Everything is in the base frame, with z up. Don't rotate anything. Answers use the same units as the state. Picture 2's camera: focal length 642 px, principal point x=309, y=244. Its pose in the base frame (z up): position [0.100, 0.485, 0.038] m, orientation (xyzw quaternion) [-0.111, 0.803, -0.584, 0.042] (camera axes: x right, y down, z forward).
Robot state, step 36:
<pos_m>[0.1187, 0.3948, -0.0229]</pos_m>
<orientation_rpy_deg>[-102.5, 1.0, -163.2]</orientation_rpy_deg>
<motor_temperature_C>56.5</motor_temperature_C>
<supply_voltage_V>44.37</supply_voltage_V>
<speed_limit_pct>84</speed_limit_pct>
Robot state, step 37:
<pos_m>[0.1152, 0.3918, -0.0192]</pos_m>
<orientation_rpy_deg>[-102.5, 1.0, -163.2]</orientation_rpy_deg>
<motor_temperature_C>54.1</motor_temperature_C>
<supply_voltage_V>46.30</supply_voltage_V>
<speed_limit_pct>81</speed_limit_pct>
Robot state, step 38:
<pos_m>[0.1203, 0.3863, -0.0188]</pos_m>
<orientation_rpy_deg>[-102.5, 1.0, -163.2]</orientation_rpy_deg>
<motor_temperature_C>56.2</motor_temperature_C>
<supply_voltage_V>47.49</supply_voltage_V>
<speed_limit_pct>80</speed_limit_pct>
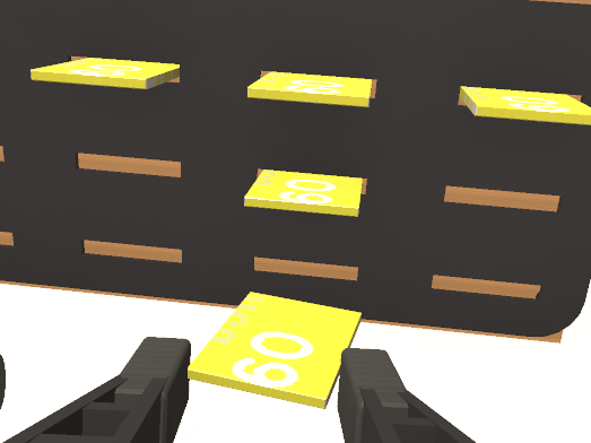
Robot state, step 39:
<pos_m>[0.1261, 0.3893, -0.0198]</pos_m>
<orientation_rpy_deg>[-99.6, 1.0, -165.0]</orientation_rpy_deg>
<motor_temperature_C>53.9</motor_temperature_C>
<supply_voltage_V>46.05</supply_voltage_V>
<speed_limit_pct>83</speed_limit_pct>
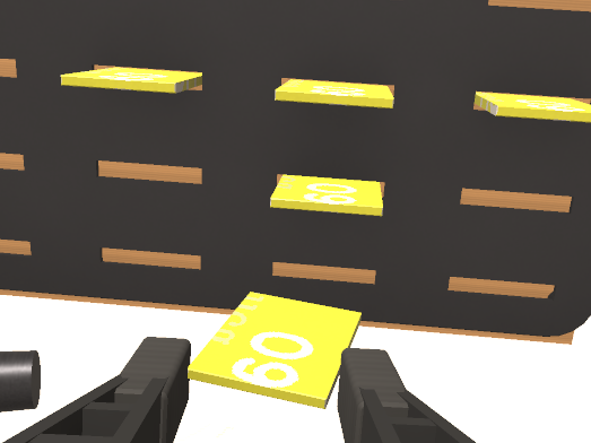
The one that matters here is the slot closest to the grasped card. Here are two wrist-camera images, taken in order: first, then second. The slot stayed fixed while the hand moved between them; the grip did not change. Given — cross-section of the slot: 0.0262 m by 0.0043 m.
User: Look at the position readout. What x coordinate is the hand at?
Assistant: 0.1261 m
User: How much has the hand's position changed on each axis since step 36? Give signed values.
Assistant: [0.0074, -0.0055, 0.0031]
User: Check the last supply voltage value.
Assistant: 46.05 V
